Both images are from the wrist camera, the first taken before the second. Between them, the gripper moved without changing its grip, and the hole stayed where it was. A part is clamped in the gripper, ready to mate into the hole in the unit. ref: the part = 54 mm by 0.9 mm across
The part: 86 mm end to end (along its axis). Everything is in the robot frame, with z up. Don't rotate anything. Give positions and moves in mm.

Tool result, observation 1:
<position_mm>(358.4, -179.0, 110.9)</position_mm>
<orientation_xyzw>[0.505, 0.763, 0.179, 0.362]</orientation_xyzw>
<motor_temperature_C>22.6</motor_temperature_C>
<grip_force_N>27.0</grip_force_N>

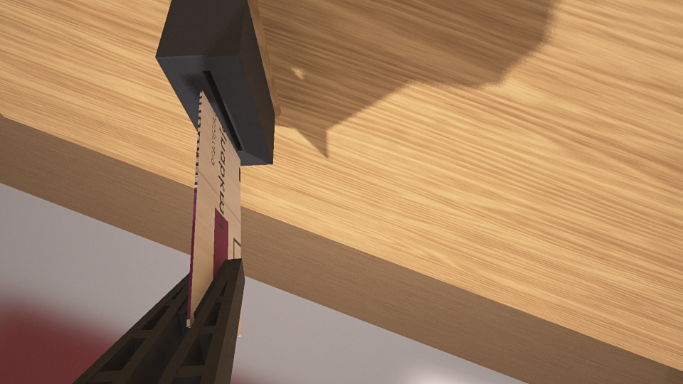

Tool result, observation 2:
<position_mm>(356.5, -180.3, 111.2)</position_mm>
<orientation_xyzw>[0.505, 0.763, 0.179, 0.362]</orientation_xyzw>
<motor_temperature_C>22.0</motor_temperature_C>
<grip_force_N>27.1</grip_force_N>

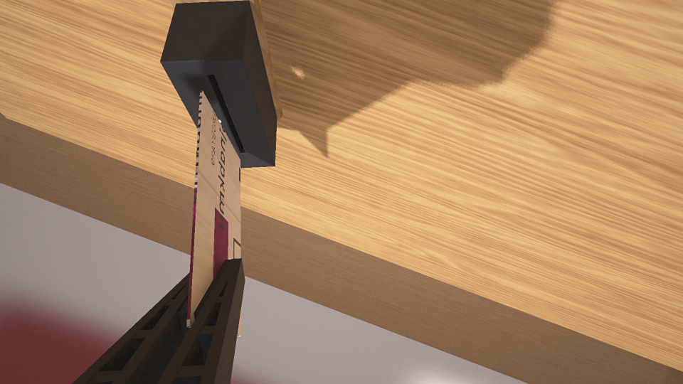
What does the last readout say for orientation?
[0.505, 0.763, 0.179, 0.362]

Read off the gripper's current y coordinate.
-180.3

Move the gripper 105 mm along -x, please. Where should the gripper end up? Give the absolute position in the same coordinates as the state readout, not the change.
(251.5, -180.3, 111.2)

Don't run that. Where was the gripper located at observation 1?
(358.4, -179.0, 110.9)
